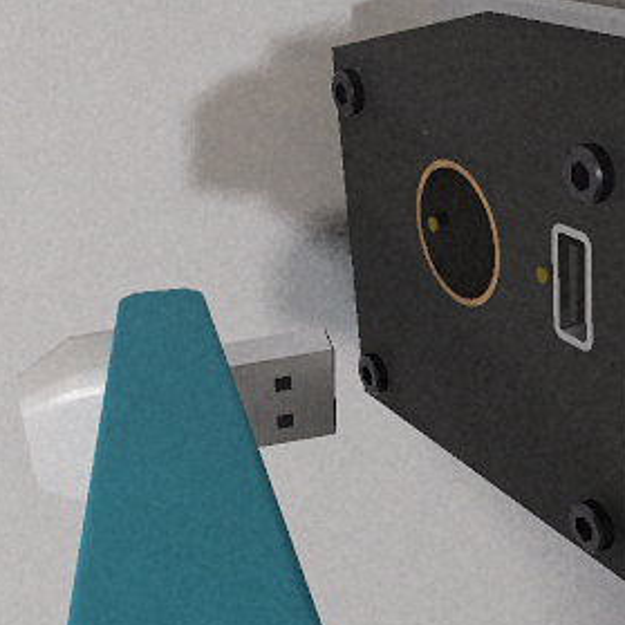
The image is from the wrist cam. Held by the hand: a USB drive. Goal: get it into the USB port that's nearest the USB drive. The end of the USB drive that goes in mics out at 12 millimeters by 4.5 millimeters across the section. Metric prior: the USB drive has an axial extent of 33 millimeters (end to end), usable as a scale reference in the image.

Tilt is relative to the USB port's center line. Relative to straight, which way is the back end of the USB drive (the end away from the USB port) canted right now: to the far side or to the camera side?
Far side
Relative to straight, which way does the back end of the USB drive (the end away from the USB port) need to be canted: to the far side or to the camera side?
Camera side
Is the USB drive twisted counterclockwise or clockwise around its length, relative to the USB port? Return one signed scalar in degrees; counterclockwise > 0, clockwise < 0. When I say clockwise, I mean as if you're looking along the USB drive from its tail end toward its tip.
-14
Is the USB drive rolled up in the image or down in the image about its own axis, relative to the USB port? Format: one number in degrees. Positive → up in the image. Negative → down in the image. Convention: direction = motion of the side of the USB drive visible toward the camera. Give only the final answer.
-14
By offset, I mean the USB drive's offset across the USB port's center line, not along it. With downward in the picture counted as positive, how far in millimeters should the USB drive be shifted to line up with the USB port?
-1.8 mm
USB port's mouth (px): [572, 287]
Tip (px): [330, 380]
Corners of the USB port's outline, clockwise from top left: [557, 230], [585, 242], [586, 343], [559, 329]
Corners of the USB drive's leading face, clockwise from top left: [324, 324], [335, 349], [336, 435], [326, 409]
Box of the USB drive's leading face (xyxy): [324, 324, 336, 435]
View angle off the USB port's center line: 57°
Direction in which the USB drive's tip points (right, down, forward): [0.98, -0.17, 0.08]
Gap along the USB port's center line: 32.3 mm
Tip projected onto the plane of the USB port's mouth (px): [576, 302]
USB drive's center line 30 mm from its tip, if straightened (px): [71, 463]
